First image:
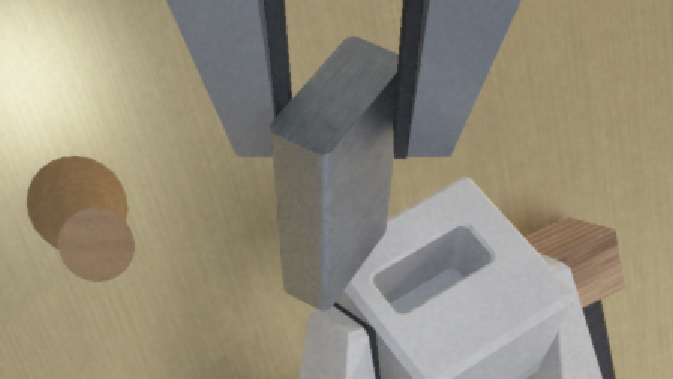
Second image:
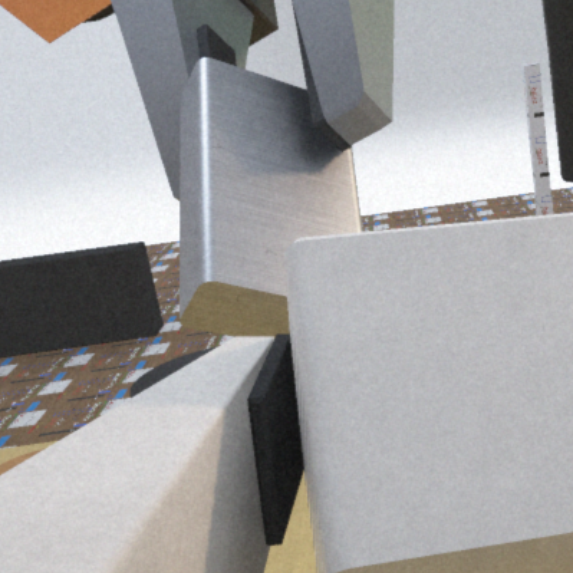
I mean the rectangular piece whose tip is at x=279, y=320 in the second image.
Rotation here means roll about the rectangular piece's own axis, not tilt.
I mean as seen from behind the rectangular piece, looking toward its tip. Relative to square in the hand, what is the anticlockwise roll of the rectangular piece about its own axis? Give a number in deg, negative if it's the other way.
-31
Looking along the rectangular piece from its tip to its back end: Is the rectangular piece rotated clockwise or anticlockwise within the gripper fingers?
anticlockwise
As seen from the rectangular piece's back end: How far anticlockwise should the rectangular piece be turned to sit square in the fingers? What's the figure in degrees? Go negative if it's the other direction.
31
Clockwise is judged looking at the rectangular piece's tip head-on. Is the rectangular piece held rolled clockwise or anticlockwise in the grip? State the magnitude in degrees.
31° anticlockwise
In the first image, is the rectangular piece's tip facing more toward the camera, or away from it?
away
